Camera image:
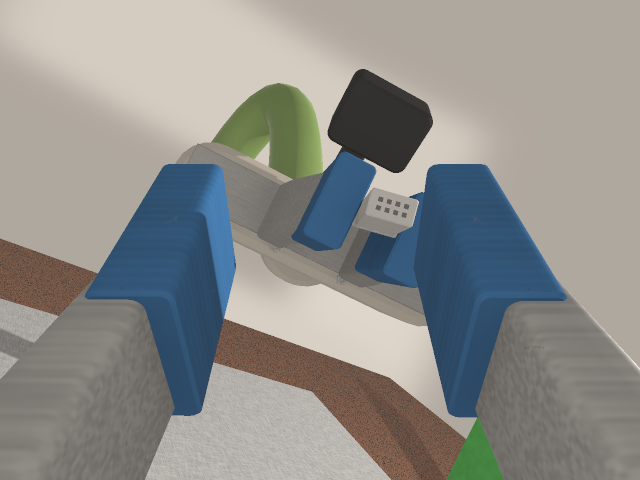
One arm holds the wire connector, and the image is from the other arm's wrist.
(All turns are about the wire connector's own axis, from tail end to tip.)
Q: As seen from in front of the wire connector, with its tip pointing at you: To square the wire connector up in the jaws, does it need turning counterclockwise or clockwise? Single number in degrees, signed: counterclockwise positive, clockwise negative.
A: -10
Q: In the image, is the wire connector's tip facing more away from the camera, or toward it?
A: toward
